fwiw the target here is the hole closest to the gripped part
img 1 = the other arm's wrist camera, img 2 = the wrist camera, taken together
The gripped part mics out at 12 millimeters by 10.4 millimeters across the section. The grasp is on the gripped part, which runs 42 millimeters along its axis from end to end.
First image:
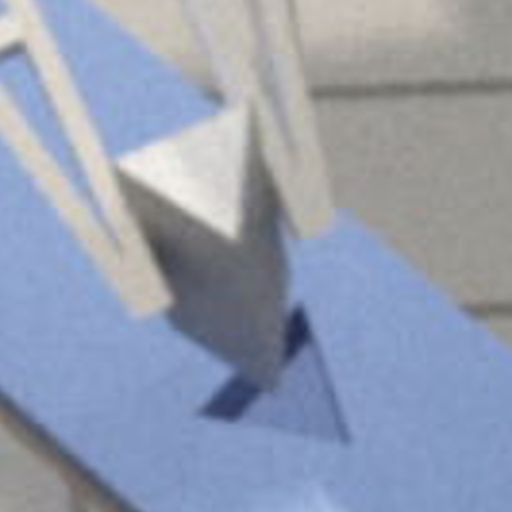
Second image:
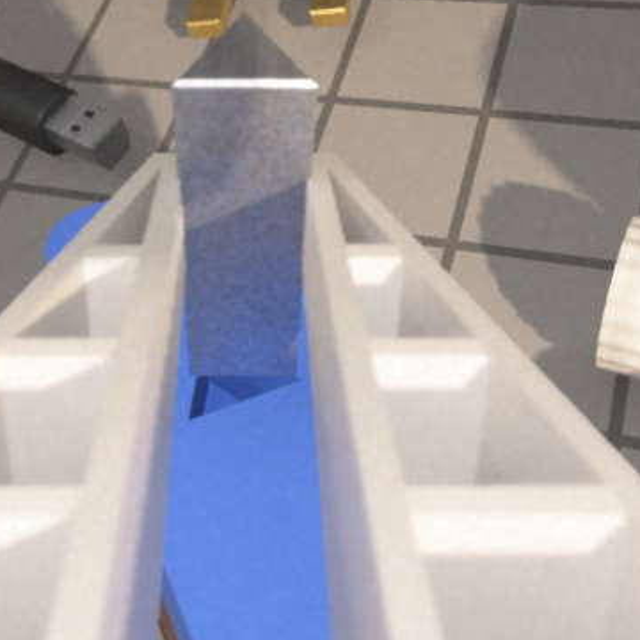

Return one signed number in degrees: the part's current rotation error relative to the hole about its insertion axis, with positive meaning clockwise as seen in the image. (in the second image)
23
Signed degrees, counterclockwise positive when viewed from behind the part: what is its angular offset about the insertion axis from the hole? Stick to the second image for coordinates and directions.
-23
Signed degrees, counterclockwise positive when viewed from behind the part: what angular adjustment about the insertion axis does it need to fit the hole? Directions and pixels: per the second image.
+23
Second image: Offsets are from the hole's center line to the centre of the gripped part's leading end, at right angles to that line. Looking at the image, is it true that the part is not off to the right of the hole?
No
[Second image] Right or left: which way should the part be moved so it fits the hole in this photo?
left
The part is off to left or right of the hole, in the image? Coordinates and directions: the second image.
Right
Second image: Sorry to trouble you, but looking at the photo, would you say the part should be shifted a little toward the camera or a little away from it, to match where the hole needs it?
away
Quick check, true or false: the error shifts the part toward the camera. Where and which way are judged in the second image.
True
